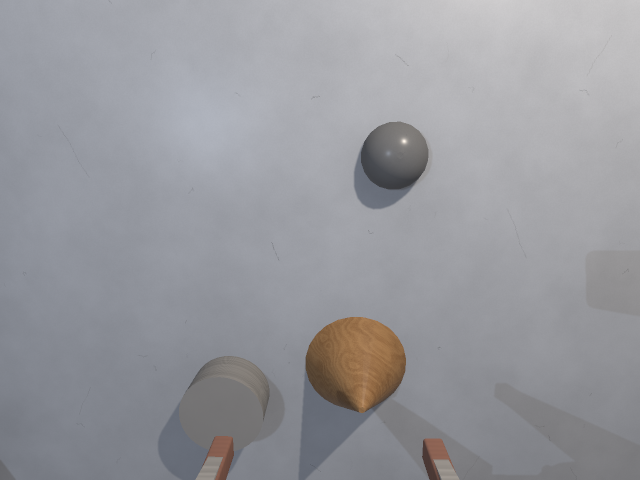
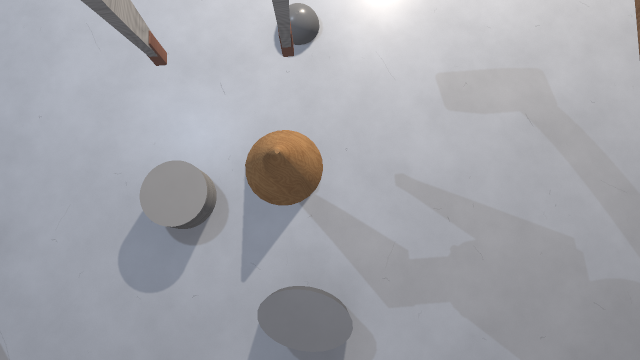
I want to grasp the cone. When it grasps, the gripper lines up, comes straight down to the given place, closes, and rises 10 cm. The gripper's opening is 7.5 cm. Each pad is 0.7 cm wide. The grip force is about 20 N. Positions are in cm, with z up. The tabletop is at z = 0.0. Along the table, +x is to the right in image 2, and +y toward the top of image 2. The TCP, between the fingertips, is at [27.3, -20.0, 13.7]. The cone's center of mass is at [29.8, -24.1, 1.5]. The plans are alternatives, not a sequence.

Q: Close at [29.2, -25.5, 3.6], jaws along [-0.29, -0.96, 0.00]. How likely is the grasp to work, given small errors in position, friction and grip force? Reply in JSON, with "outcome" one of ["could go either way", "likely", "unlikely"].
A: {"outcome": "could go either way"}

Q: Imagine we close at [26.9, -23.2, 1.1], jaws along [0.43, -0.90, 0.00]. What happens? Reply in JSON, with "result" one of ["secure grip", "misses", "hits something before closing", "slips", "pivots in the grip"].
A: {"result": "hits something before closing"}

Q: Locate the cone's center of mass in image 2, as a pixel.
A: [282, 163]

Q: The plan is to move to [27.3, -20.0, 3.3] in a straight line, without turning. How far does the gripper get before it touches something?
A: All the way

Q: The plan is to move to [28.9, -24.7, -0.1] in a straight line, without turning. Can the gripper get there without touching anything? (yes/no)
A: no
